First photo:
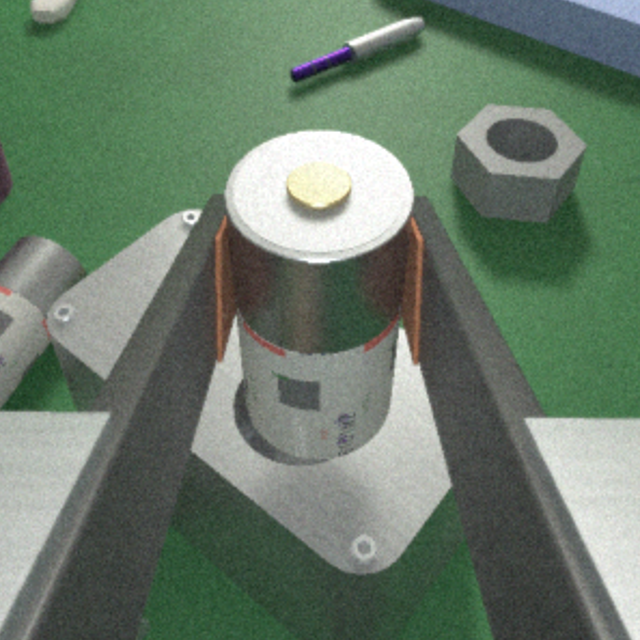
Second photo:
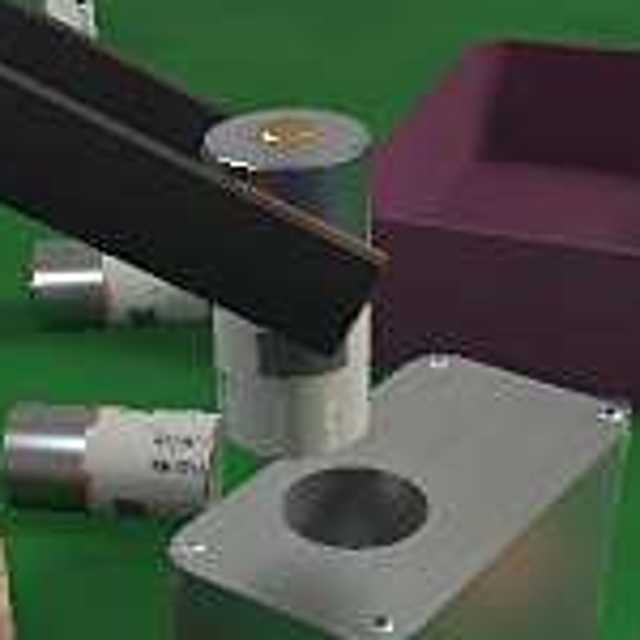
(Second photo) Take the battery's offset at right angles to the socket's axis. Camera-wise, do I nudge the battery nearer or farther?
farther
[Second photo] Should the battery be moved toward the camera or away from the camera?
away from the camera
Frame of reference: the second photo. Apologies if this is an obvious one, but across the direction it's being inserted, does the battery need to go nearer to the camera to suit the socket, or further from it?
further
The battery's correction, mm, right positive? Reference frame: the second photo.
11.0 mm
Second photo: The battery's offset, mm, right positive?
-11.0 mm
